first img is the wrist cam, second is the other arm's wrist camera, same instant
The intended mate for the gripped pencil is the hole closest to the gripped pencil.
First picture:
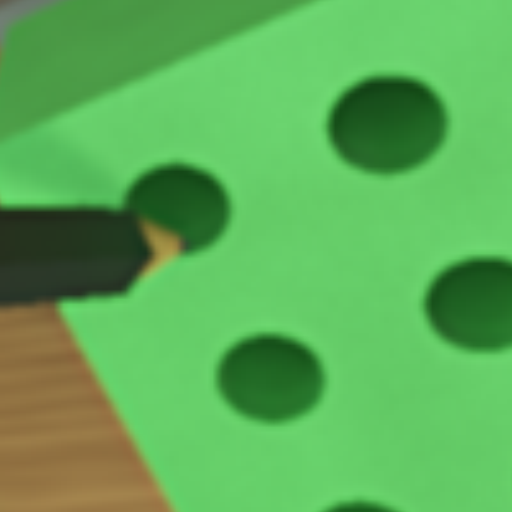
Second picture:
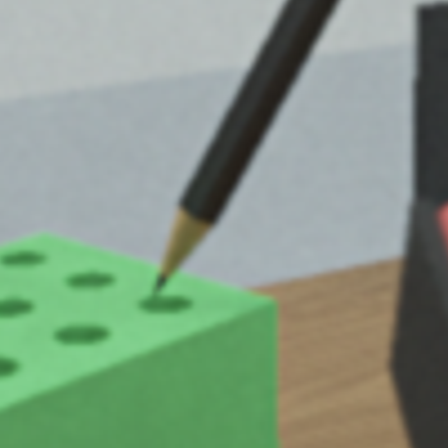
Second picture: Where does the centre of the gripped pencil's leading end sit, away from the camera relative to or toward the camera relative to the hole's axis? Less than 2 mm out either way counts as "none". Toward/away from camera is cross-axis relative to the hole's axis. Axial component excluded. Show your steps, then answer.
The second picture: leading end at [154, 293], hole at [164, 304]
The first picture: leading end at [183, 245], hole at [176, 210]
Let g be the gap along the axis, d the offset away from the second picture's camera, and s the offset to the right in the second picture
s ≈ -2.0 mm
In the second picture it looks 2.3 mm out along the axis: 0.94 g + 0.34 d = 2.3
In the first picture it looks 4.1 mm out along the axis: 0.35 g + 0.88 d - 0.34 s = 4.1
Solving: g = 1.2 mm, d = 3.4 mm
Final answer: Away
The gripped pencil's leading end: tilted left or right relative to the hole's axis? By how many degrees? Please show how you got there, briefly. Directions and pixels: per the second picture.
Leading end at [154, 293]
50 mm back along its center line: [263, 91]
If it were straight, that would be at [146, 56]
The difference has a component of 115.2 px right
At about 5.1 px/mm, that's 115.2 / 5.1 = 22.6 mm
Its rear end leans asin(22.6 / 50) = 27° that way, so its leading end points left
Final answer: Left, 27°
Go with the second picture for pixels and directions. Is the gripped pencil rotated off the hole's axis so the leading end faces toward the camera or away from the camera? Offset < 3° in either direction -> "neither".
Away
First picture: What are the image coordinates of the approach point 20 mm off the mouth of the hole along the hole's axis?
[179, 276]
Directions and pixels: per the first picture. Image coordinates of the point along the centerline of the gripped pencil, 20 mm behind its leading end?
[110, 249]
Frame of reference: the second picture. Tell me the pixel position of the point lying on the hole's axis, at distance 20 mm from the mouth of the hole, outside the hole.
[161, 211]
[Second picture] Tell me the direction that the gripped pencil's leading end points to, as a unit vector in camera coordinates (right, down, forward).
[-0.39, 0.81, 0.43]
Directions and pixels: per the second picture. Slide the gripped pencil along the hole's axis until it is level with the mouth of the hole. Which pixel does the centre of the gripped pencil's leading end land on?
[155, 298]
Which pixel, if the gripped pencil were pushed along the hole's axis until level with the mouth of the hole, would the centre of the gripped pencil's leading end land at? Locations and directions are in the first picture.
[183, 241]
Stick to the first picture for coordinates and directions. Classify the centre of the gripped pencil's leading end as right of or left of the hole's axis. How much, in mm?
Right, 0.6 mm
